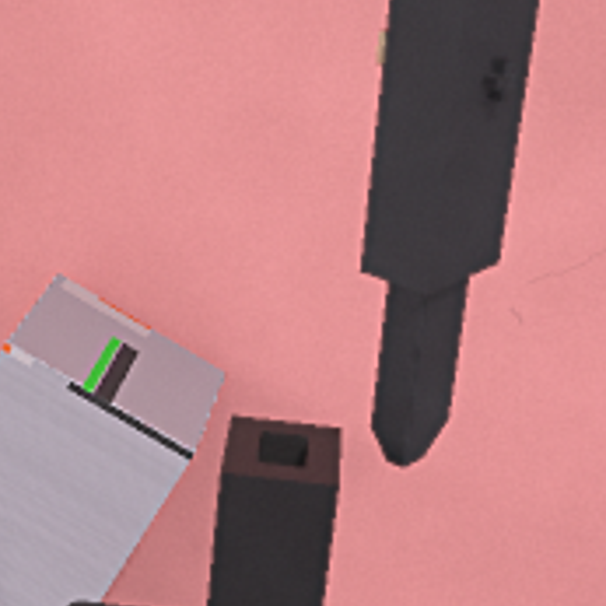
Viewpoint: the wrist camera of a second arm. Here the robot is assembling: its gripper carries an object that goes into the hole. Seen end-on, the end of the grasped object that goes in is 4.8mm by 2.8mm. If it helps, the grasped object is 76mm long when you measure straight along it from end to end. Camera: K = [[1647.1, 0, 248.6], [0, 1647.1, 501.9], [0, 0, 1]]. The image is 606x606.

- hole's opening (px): [283, 449]
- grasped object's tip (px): [405, 459]
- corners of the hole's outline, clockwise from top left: [261, 430], [309, 436], [306, 468], [256, 462]
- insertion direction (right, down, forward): [-0.10, 0.90, 0.42]
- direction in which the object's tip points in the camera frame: [-0.07, 0.87, 0.48]
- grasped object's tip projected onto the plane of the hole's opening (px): [404, 462]
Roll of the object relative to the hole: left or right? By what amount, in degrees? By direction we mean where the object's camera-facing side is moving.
left, 35°
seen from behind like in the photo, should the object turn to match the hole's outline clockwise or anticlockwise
anticlockwise
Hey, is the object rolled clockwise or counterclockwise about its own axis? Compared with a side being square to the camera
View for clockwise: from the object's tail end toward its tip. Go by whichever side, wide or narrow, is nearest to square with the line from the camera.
clockwise
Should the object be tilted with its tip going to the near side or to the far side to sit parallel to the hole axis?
near side
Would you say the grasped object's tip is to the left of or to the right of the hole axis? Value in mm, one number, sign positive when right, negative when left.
7.5
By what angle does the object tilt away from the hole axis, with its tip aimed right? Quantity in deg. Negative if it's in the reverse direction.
1
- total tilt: 4°
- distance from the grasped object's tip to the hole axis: 7.5 mm
